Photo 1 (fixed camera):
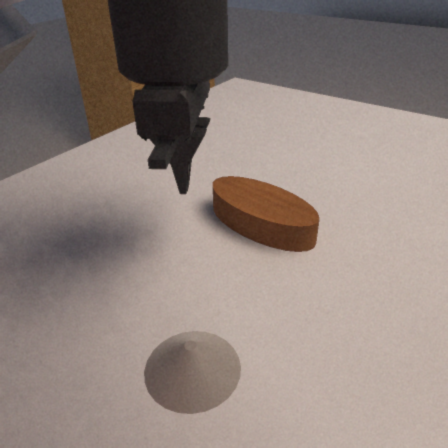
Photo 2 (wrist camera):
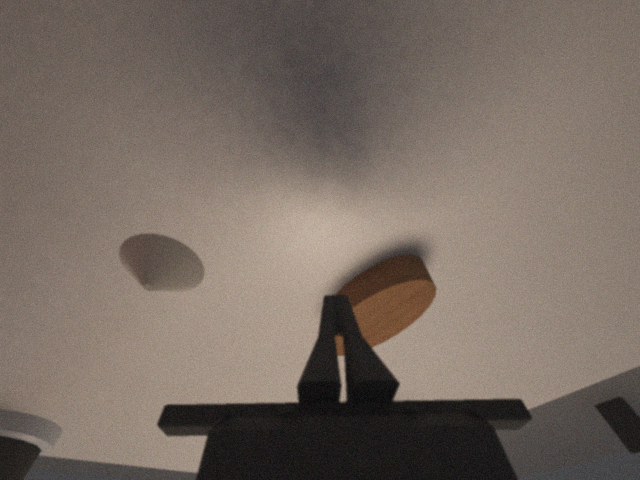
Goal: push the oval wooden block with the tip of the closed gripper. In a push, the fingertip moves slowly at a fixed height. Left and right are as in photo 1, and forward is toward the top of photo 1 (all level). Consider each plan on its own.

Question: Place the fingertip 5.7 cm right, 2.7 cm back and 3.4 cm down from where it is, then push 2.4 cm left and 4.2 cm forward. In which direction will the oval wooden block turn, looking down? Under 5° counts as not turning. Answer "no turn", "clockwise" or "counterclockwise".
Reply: clockwise

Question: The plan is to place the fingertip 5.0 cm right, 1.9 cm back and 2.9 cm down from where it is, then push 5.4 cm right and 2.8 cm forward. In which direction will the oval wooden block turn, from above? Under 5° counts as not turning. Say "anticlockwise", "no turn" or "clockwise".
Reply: anticlockwise

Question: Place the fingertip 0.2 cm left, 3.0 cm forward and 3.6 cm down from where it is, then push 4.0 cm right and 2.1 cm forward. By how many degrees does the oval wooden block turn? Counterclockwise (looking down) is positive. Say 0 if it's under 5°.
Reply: -26

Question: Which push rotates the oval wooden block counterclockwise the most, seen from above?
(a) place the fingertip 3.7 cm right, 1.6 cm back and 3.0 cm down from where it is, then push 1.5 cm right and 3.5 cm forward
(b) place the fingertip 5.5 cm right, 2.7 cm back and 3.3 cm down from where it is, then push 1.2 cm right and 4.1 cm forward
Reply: (b)

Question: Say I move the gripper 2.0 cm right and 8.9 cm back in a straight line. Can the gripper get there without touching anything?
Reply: Yes.

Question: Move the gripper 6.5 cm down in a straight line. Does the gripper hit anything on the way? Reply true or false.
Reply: true

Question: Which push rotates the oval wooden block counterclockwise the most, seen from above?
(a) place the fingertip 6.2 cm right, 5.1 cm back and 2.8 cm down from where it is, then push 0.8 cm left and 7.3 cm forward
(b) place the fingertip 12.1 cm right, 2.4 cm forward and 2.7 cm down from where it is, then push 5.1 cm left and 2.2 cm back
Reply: (a)

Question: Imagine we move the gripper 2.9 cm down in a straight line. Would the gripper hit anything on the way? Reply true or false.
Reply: false

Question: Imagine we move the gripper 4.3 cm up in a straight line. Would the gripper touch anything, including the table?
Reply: No.
